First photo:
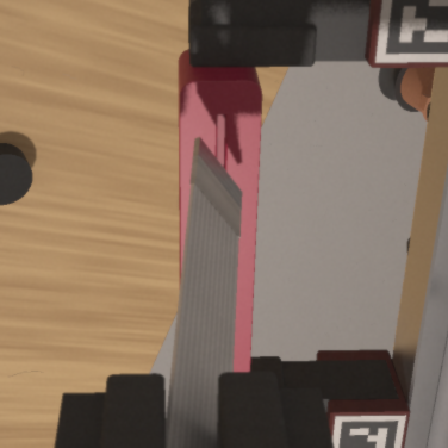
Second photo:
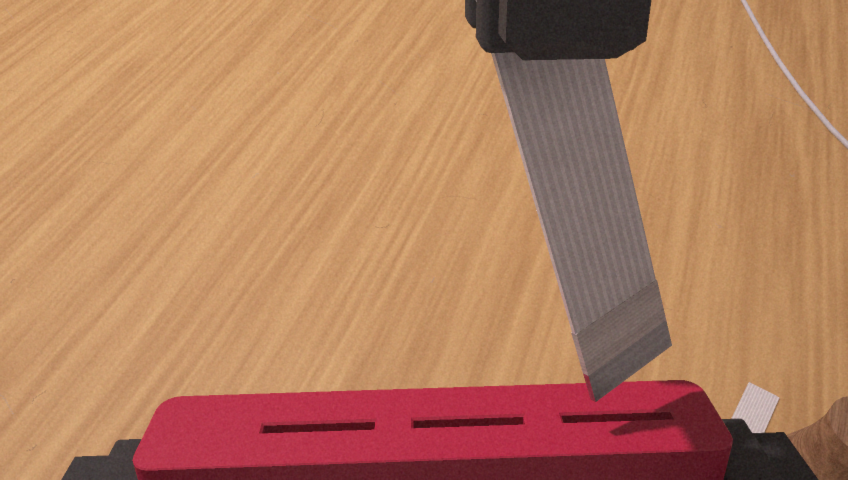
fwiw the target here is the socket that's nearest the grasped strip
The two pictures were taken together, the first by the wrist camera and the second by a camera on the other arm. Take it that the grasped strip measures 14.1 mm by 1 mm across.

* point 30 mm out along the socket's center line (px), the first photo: (234, 254)
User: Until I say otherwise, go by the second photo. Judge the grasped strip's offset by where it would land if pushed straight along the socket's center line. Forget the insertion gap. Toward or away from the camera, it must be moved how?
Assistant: Toward the camera
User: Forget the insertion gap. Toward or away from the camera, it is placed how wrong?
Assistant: Too far away from the camera
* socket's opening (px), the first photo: (221, 155)
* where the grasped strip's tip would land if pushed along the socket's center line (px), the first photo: (216, 147)
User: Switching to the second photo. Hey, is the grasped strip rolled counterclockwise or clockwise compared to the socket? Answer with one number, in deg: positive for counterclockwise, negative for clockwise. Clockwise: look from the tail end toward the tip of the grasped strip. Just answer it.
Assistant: 30
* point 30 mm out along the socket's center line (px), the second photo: (647, 208)
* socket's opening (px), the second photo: (617, 415)
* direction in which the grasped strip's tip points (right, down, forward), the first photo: [0.08, -0.71, 0.70]
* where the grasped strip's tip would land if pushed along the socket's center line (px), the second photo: (626, 411)
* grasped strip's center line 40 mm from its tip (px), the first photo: (202, 388)
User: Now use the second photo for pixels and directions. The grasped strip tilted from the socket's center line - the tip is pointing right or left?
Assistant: right
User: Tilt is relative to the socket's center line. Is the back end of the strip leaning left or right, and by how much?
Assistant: Left, 18°
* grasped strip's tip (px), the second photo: (632, 371)
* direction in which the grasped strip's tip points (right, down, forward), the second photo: [0.32, 0.88, 0.35]
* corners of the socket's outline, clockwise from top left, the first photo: (217, 115), (226, 115), (224, 192), (216, 192)
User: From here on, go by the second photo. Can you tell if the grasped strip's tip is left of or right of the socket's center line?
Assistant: right
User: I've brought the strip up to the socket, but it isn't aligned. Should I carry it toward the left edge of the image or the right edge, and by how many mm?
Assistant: The left edge, 1.0 mm
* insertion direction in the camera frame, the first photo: [-0.03, -0.46, 0.89]
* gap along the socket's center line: 0.0066 m
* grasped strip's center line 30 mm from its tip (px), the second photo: (576, 155)
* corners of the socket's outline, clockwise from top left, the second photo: (561, 413), (670, 410), (674, 417), (563, 421)
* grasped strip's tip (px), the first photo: (219, 165)
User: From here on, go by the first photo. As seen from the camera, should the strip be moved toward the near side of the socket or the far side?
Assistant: far
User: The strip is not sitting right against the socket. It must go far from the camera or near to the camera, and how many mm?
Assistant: Far from the camera, by 1.5 mm.
